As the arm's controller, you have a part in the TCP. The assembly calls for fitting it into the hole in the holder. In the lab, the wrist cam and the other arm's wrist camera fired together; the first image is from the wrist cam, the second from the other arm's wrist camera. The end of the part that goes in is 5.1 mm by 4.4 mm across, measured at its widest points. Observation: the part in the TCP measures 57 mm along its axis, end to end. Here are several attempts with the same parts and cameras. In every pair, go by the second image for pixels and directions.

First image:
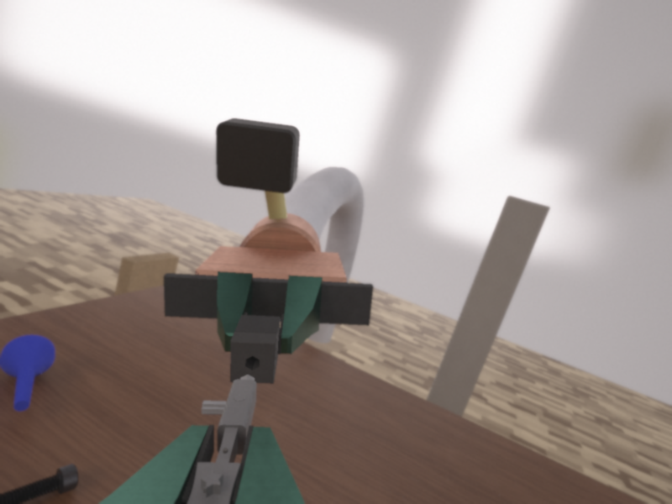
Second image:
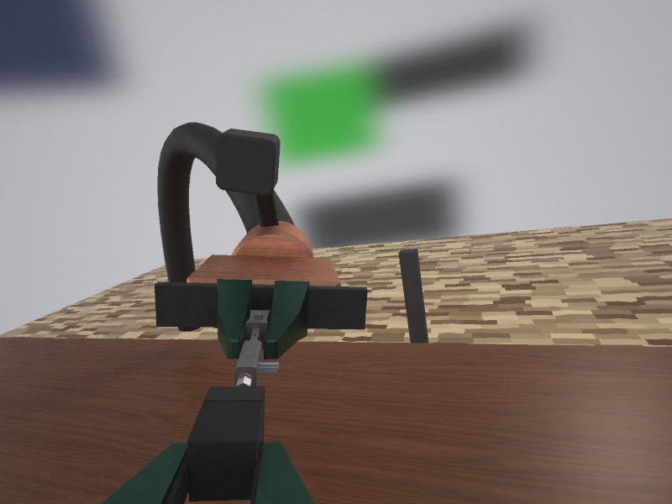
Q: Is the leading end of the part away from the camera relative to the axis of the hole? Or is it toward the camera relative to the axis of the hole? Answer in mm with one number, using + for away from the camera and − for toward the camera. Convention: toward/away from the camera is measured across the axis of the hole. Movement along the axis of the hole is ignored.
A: 0.0
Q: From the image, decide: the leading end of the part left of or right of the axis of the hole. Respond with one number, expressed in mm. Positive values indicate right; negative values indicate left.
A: 0.0

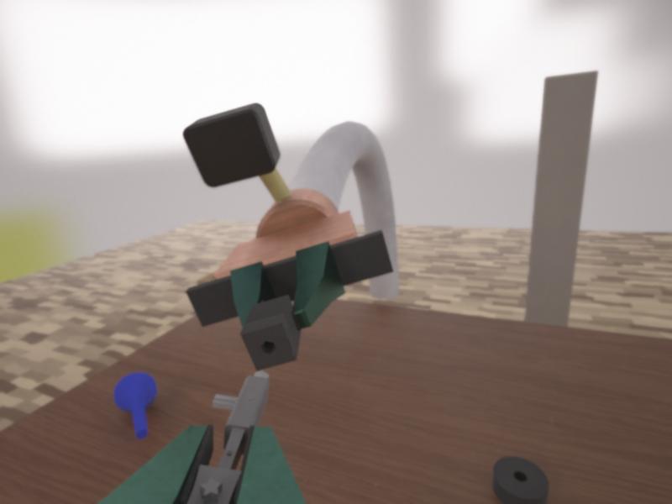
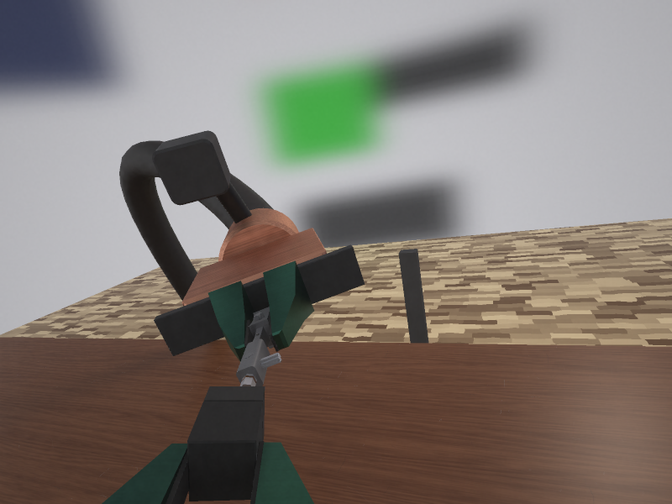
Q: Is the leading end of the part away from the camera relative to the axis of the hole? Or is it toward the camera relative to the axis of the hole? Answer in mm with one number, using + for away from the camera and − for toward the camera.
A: 1.7
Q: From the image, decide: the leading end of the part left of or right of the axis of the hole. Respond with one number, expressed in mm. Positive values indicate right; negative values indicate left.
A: 1.1

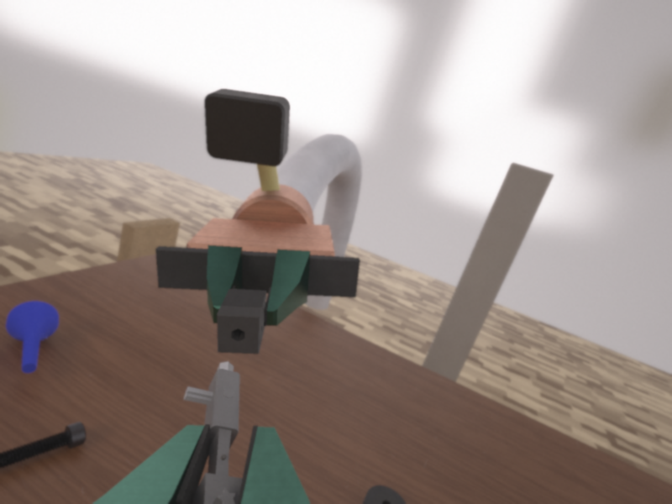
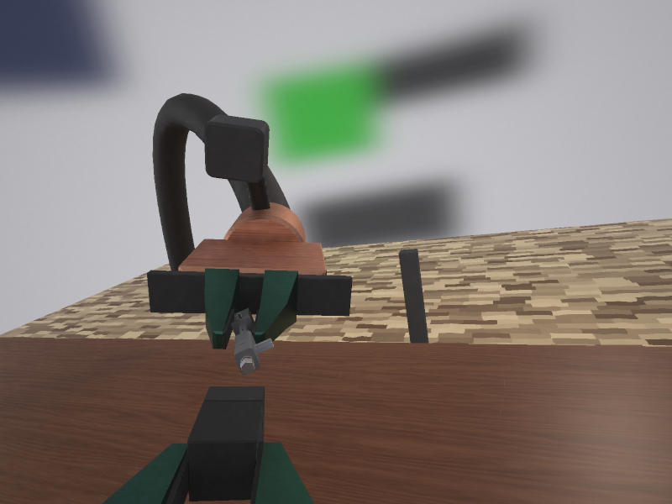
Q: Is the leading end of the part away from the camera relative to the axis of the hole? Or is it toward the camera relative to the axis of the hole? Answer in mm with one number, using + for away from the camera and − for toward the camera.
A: -1.5

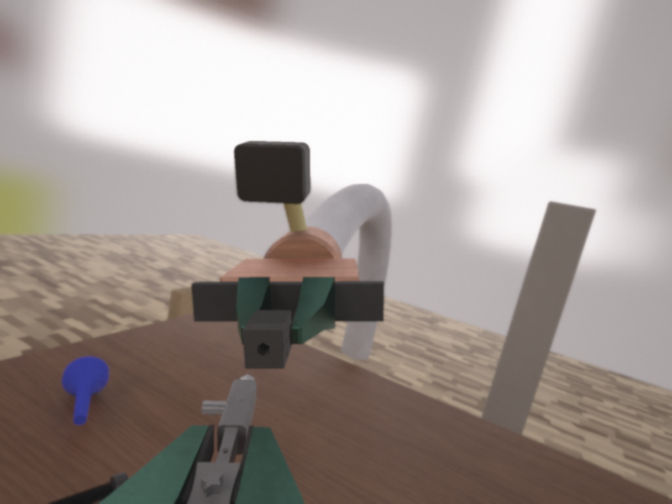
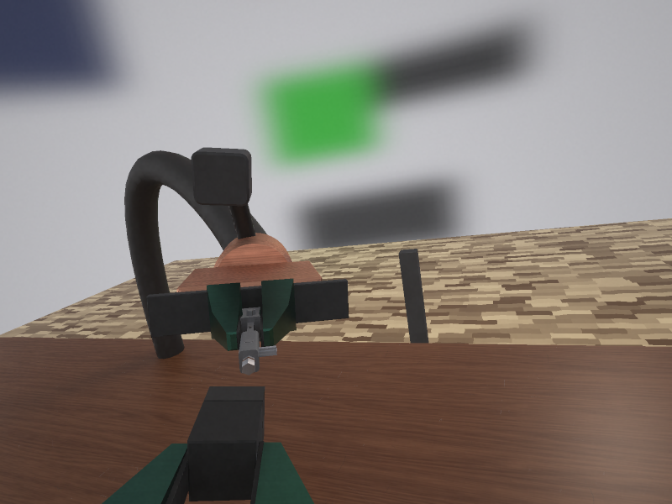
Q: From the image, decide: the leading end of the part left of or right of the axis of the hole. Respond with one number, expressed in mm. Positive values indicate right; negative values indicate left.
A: 0.1

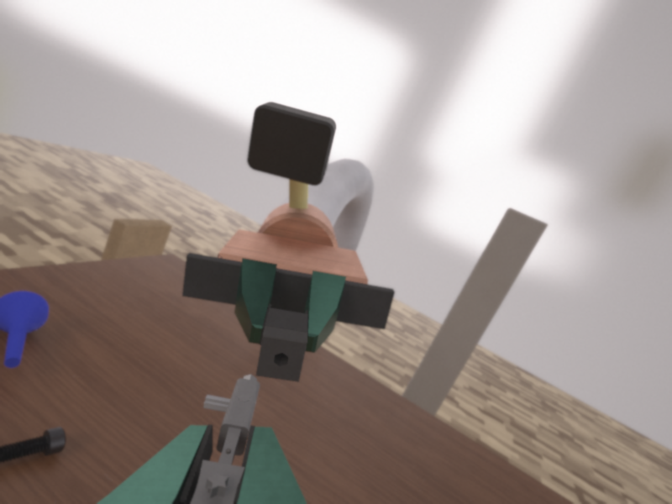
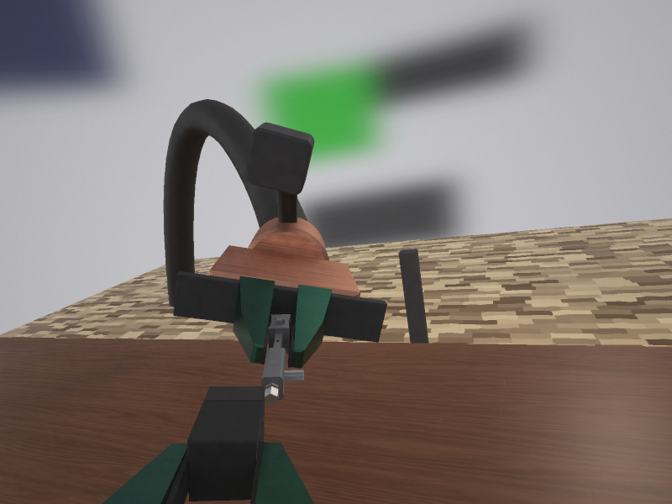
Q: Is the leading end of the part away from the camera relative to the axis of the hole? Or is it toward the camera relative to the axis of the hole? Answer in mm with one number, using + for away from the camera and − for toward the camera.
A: 1.7
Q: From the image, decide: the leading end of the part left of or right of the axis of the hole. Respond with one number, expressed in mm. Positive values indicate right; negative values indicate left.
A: 9.5

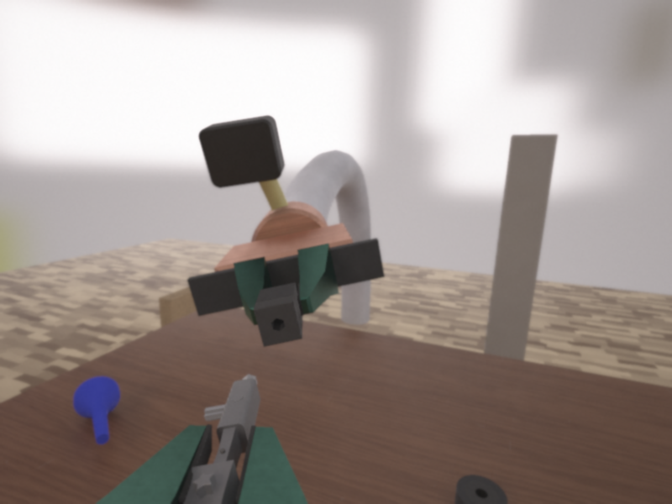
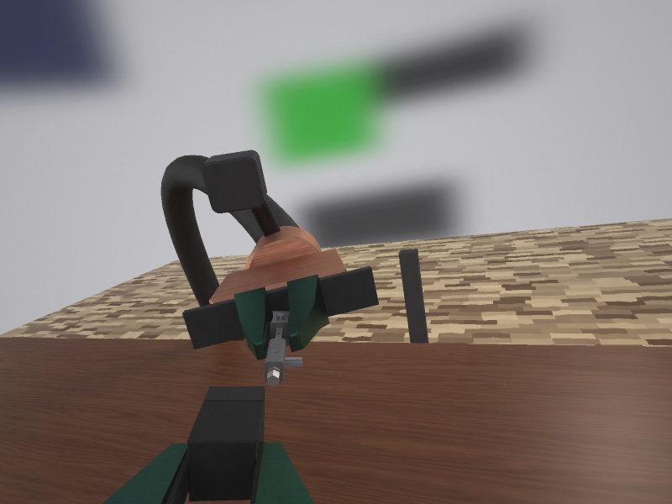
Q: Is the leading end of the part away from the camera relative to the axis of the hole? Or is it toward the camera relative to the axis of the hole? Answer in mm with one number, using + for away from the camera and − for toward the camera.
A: 4.6
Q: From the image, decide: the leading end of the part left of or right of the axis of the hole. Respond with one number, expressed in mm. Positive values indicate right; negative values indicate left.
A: 9.6
